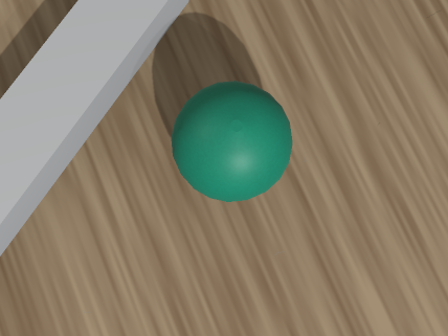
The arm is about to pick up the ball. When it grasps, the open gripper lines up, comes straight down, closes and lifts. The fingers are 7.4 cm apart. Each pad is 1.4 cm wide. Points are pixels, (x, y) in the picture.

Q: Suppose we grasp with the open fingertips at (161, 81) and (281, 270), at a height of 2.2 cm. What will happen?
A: It's held firmly, and lifts cleanly.
